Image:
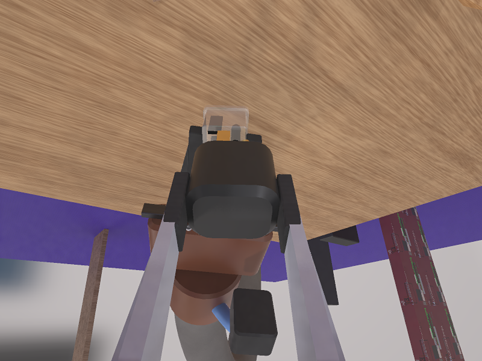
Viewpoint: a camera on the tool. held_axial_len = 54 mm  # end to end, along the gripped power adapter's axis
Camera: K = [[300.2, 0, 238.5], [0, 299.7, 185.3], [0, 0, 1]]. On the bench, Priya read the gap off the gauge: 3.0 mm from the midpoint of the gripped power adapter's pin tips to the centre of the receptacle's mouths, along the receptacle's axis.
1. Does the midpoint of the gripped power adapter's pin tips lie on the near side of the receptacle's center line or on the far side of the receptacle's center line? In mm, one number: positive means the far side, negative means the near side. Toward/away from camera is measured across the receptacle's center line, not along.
-2.8
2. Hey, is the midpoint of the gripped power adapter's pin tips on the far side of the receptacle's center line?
No
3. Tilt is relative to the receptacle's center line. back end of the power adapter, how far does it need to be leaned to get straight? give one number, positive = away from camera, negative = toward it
-3°
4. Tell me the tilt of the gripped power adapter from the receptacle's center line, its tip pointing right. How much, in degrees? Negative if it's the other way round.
-1
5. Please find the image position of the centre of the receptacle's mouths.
[224, 143]
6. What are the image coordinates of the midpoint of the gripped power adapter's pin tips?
[233, 142]
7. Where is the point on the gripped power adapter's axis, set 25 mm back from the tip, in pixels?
[233, 172]
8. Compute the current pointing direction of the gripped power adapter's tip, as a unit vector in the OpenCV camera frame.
[0.00, -0.64, 0.77]
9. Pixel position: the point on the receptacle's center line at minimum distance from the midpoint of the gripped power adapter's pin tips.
[223, 146]
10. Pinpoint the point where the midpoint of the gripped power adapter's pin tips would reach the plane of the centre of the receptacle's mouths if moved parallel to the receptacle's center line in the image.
[234, 139]
